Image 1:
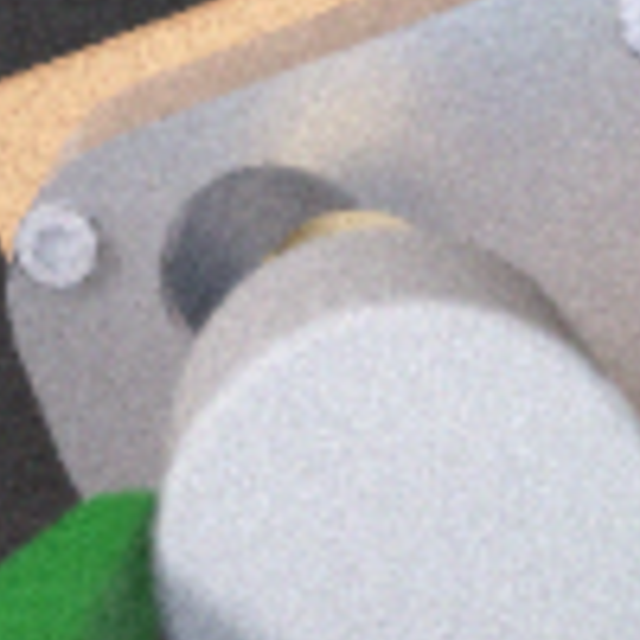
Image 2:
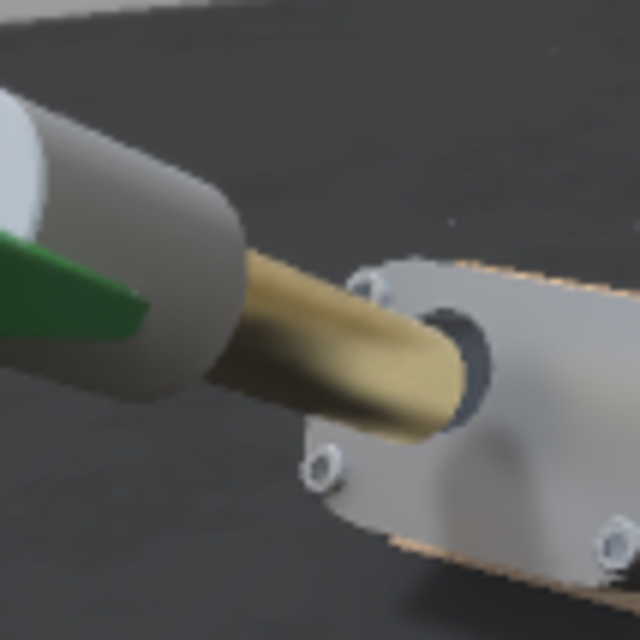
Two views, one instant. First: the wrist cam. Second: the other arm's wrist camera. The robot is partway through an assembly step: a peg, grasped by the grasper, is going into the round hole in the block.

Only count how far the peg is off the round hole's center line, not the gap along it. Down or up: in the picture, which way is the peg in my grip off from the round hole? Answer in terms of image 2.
down

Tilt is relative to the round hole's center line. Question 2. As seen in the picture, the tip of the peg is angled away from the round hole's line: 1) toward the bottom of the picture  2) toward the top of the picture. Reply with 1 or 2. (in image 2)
1

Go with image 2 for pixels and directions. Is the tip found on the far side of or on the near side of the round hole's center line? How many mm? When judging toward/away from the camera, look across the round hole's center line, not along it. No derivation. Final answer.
5.4 mm to the near side

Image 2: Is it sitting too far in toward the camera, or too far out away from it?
Too far in toward the camera

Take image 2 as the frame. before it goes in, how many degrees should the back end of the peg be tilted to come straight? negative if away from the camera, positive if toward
-3.5°

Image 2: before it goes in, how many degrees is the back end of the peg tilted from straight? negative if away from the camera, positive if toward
+3.5°
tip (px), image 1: (356, 314)
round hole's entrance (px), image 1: (271, 275)
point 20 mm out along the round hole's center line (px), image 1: (263, 346)
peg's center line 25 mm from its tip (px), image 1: (373, 382)
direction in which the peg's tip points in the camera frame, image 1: [0.00, -0.07, 1.00]
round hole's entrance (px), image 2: (438, 373)
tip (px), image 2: (411, 385)
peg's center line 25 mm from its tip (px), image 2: (271, 332)
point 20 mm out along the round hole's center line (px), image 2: (324, 343)
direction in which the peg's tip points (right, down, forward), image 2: [0.44, 0.16, 0.89]
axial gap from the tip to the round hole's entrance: 10.6 mm
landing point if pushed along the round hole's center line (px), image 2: (469, 399)
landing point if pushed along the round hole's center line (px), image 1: (355, 278)
